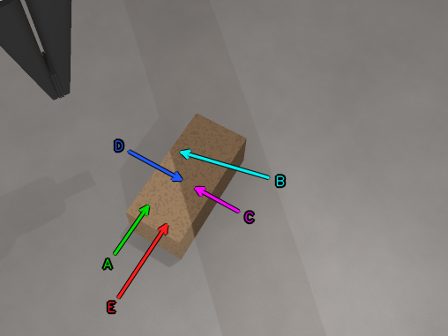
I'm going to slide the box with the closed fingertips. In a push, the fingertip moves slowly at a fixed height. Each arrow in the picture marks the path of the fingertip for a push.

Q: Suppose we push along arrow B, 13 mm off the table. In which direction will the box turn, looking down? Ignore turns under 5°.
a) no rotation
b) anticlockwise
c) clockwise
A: b
